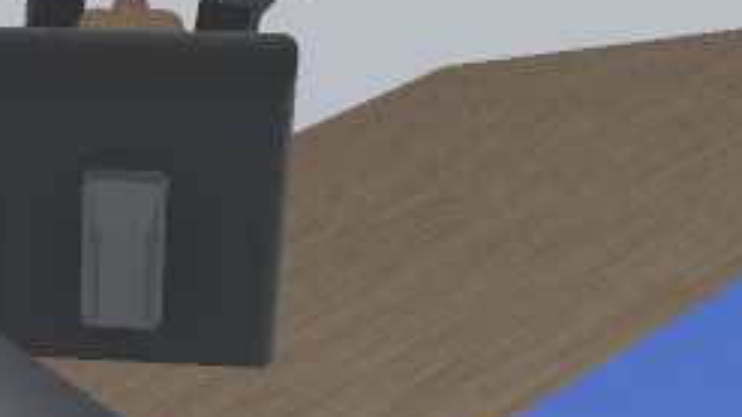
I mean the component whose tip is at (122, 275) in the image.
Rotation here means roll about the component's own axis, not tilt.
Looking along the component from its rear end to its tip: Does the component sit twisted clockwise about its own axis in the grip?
Yes
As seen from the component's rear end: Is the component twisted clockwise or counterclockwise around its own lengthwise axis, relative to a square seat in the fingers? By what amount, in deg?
Clockwise, 7°
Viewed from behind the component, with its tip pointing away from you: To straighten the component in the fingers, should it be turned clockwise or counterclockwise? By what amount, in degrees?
Counterclockwise, 7°
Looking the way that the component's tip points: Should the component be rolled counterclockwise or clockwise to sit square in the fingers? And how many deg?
Counterclockwise, 7°
